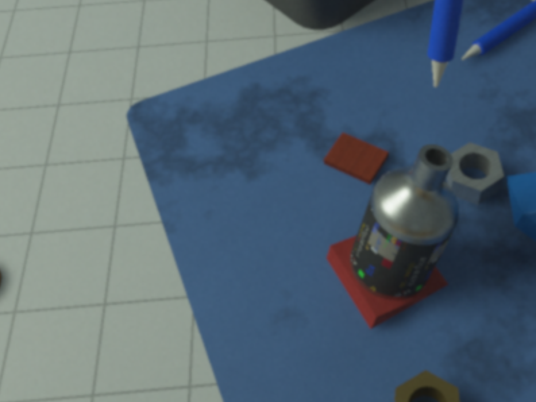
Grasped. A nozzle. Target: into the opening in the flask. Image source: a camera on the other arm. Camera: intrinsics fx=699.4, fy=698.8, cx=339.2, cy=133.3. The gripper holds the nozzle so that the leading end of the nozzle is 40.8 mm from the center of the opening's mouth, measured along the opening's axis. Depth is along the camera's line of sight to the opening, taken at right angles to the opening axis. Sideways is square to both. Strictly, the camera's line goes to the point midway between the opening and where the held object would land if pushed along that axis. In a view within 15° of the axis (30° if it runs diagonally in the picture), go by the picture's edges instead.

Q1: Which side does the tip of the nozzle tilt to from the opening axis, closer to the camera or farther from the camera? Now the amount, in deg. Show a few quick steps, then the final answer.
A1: If it were straight, the nozzle would be seen about 52° from end-on
It's seen about 59° from end-on
Its tail end leans 59 - 52 = 7° farther from the camera, so its tip points closer to the camera
Answer: closer, 7 degrees
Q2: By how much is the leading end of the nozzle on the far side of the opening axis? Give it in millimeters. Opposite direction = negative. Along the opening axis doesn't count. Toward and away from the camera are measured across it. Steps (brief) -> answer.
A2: Tip at (436, 86), opening at (436, 157)
Gap along the axis ≈ 40.8 mm
Pushed straight in, it lands at (412, 146)
Its miss has a component of 0.7 px farther from the camera
Scale that way ≈ 1.4 px/mm
Offset = 0.7 / 1.4 = 0.5 mm
Answer: 0.5
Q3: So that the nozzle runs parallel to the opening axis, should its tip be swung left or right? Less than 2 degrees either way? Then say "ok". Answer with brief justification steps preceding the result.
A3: Tip at (436, 86)
30 mm back along its center line: (445, 26)
If it were straight, that would be at (456, 34)
The difference has a component of 13.3 px left
At about 2.35 px/mm, that's 13.3 / 2.35 = 5.7 mm
Its tail end leans asin(5.7 / 30) = 11° that way, so its tip points right
Answer: left
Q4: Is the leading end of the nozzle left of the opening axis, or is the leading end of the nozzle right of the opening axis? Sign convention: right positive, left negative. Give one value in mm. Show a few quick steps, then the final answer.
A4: Tip at (436, 86), opening at (436, 157)
Gap along the axis ≈ 40.8 mm
Pushed straight in, it lands at (412, 146)
Its miss has a component of 26.1 px left
Scale that way ≈ 2.04 px/mm
Offset = 26.1 / 2.04 = 12.8 mm
Answer: -12.8
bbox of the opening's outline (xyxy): [424, 148, 447, 165]
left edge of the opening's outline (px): (425, 152)
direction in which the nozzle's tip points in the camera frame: [-0.05, 0.81, 0.59]
